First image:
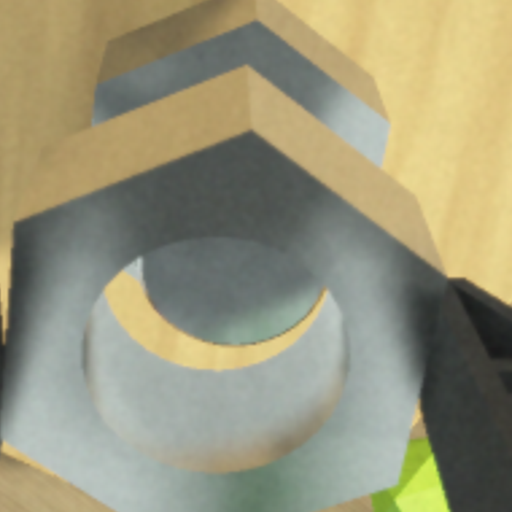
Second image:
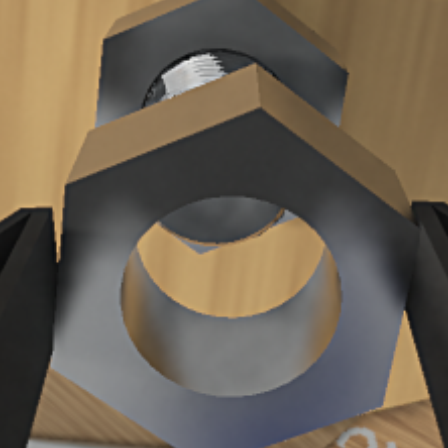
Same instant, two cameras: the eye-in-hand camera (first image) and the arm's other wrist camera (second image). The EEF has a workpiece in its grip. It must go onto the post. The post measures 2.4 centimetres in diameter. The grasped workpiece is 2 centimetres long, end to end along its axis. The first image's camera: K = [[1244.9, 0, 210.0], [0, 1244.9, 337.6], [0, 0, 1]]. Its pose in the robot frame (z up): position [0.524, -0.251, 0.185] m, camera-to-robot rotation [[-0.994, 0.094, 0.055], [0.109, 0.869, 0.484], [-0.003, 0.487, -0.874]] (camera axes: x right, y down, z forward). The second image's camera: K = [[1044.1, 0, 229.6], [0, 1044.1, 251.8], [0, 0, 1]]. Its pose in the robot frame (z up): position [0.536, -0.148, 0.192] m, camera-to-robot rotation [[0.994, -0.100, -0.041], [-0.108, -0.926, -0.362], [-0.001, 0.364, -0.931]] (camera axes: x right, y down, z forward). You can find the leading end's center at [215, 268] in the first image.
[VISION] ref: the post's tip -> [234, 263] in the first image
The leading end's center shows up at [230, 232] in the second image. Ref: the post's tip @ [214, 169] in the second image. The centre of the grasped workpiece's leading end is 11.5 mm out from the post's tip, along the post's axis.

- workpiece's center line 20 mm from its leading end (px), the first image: [215, 358]
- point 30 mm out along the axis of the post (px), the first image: [239, 400]
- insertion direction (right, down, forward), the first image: [0.00, -0.49, 0.87]
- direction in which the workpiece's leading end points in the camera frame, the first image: [0.00, -0.46, 0.89]
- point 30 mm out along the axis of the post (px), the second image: [210, 248]
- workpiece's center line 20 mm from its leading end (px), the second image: [231, 299]
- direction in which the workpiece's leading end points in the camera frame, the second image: [0.00, -0.39, 0.92]
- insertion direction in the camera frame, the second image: [0.00, -0.36, 0.93]
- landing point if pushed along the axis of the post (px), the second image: [230, 203]
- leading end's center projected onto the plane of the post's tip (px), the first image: [215, 224]
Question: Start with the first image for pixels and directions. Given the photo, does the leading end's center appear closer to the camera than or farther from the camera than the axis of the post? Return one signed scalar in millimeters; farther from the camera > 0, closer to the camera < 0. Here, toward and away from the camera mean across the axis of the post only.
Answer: -4.9
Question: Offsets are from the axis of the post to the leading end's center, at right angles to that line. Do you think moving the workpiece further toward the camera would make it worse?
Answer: Yes
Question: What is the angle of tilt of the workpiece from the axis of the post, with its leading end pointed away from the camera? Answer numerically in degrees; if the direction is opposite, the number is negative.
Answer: 1.6
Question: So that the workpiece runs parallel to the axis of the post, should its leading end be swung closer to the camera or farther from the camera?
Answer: closer
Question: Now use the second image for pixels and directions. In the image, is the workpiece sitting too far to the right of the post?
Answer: Yes
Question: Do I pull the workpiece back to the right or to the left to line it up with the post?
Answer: left
